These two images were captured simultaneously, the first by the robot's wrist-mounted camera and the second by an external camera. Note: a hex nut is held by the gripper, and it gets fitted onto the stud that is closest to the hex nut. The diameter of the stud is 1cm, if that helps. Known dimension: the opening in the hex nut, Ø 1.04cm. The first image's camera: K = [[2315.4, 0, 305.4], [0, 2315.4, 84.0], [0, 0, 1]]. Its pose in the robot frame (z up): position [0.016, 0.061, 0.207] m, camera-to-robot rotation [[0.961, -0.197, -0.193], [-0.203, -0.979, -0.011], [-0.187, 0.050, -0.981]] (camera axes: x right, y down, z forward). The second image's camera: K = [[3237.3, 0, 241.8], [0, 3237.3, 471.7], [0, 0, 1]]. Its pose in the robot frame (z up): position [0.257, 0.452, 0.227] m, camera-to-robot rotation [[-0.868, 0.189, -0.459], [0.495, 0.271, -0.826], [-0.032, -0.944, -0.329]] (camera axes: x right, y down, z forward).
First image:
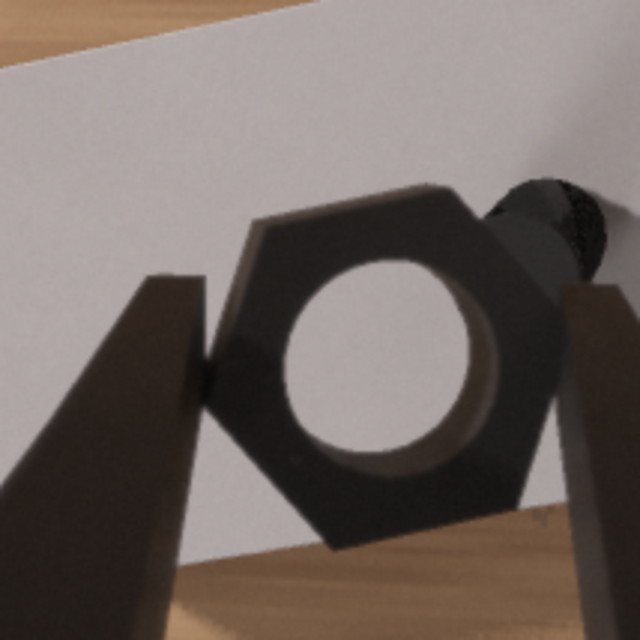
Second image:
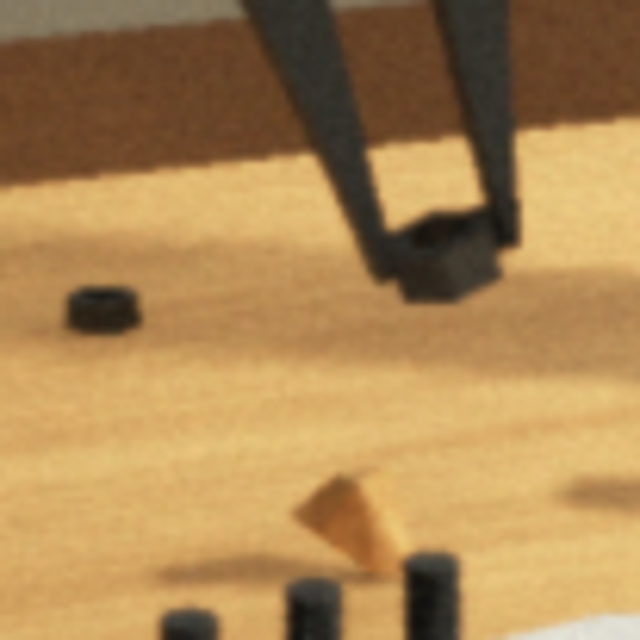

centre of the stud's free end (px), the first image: [515, 279]
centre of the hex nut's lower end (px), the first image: [369, 351]
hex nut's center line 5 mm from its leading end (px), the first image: [382, 361]
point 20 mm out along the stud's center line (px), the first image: [484, 321]
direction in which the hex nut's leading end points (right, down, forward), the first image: [-0.10, 0.02, 0.99]
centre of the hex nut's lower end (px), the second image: [451, 279]
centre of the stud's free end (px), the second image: [431, 559]
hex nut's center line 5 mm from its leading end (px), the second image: [443, 251]
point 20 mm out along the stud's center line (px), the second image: [430, 441]
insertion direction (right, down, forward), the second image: [0.03, 0.94, 0.33]
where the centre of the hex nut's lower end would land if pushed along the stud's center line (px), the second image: [454, 561]
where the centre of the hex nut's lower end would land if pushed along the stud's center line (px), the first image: [473, 245]
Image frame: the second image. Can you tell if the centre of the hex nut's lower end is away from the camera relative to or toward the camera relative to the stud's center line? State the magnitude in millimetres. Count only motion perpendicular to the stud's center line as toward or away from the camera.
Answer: 1.1 mm toward
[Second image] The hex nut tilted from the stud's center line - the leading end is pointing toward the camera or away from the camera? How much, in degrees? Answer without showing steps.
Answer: 10° away
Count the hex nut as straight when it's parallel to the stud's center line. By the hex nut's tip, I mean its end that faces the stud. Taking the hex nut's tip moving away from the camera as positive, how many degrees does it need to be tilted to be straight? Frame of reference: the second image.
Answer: -10°
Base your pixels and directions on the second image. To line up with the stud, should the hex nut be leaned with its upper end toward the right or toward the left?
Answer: Its upper end should be leaned toward the right.
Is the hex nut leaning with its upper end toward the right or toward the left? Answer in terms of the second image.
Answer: Its upper end is leaning toward the left.
